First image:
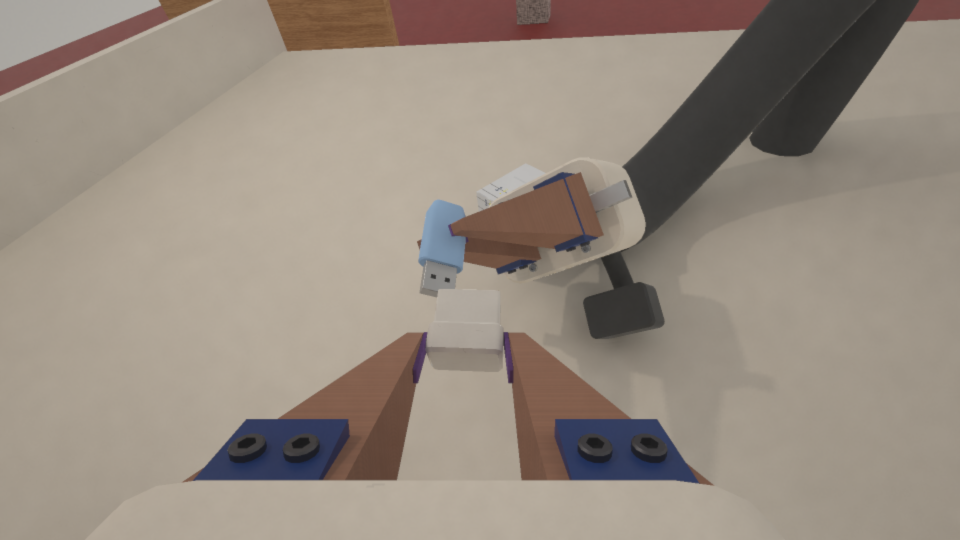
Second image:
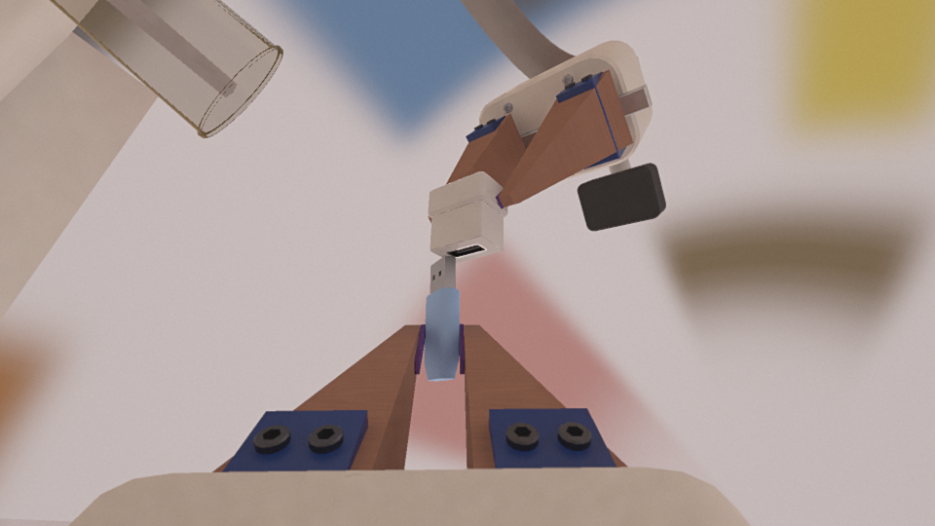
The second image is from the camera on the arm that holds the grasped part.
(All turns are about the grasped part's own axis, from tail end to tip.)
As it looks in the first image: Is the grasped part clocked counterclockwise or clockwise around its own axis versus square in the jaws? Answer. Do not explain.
counterclockwise
